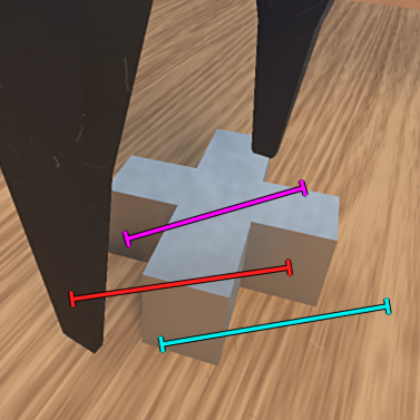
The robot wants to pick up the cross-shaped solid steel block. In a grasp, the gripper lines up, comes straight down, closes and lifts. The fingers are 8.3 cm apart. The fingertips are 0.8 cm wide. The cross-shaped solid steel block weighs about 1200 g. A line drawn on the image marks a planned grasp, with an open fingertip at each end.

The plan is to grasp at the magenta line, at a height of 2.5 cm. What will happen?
It's held firmly, and lifts cleanly.
